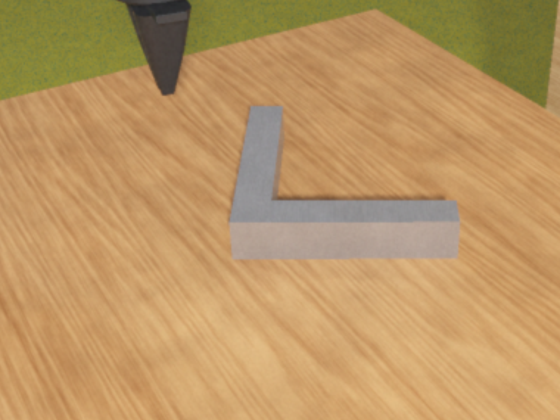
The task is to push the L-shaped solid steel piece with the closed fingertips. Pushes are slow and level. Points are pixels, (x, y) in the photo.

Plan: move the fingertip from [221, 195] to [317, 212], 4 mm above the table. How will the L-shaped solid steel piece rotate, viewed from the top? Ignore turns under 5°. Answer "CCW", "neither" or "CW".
neither
